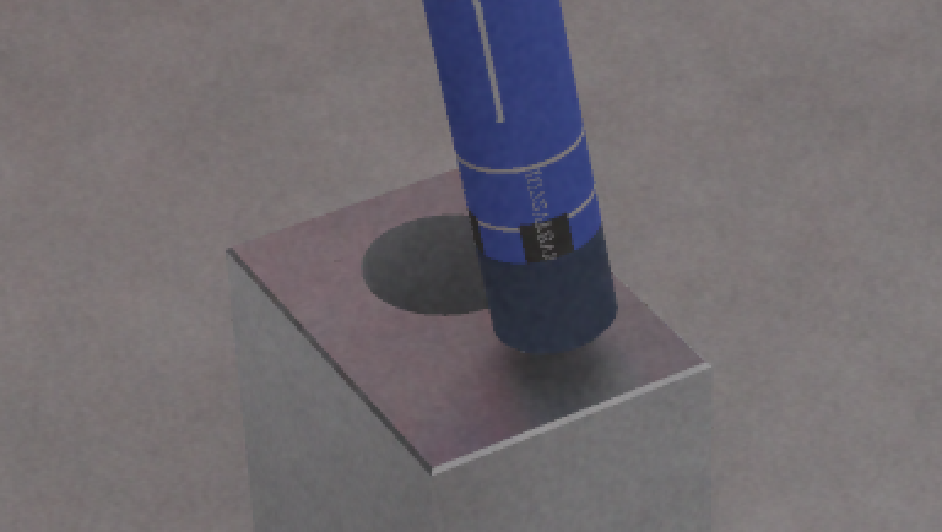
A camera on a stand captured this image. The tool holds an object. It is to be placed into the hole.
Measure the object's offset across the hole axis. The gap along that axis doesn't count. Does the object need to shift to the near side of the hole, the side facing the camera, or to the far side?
far
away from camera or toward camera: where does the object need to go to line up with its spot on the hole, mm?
away from camera, 15.8 mm
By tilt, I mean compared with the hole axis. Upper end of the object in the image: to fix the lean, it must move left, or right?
right
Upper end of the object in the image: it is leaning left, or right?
left
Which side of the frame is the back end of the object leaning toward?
Left
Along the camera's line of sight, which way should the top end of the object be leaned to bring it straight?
Toward the camera
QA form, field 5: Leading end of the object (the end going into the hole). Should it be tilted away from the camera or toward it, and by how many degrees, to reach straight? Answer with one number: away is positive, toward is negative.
4°
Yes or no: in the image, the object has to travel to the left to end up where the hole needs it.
Yes
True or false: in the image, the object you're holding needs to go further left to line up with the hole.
True
